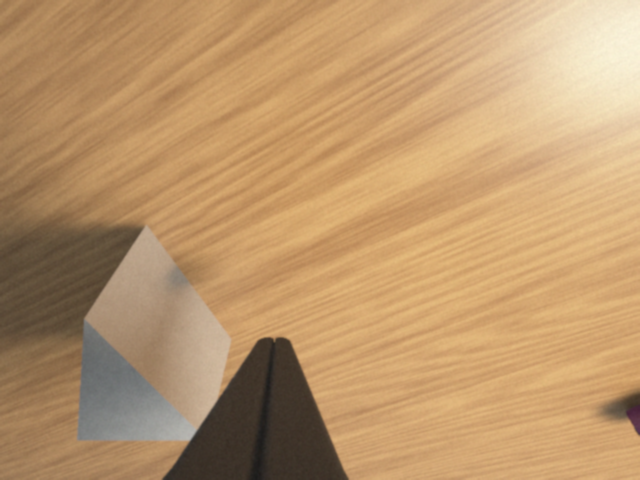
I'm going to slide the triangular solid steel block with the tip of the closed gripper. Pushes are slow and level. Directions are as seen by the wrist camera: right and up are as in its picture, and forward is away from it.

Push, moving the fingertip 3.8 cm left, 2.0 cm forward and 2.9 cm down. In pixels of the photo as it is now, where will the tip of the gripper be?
(158, 420)

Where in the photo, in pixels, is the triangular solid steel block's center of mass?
(151, 350)

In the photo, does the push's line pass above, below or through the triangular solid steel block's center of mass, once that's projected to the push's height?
Below it

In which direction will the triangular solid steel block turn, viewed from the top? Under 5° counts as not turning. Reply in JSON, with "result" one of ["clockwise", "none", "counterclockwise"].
{"result": "clockwise"}
